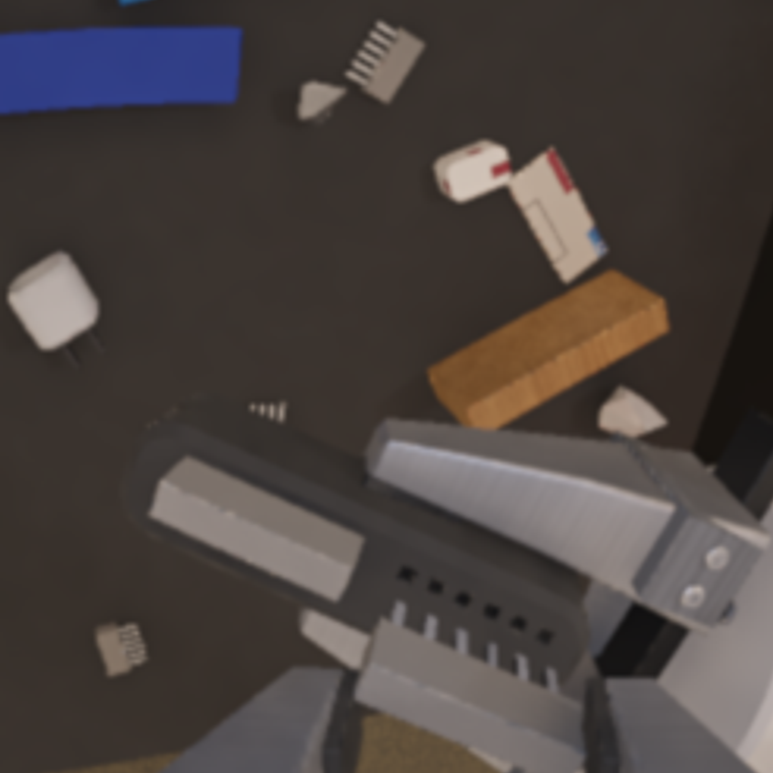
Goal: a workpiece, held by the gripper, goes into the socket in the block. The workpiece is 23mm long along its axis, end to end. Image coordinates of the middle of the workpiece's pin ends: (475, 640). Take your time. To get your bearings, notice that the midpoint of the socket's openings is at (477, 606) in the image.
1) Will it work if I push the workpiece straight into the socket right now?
Yes. It's lined up and straight, so guide it straight in.
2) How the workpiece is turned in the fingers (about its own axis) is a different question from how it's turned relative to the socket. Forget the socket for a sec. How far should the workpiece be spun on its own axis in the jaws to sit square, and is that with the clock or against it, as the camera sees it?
25 degrees against the clock
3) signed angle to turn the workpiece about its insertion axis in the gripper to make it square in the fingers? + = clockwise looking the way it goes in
-25°
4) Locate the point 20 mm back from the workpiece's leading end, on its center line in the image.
(473, 714)
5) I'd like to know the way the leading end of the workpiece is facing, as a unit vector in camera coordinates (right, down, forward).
[0.01, -0.40, 0.92]
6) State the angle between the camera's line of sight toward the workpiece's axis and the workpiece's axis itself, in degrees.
29°
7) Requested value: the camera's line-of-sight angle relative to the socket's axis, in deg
27°
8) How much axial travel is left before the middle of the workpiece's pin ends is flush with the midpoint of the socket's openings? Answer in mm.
11.3 mm
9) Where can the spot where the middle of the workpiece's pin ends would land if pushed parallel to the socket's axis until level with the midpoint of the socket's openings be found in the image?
(476, 607)
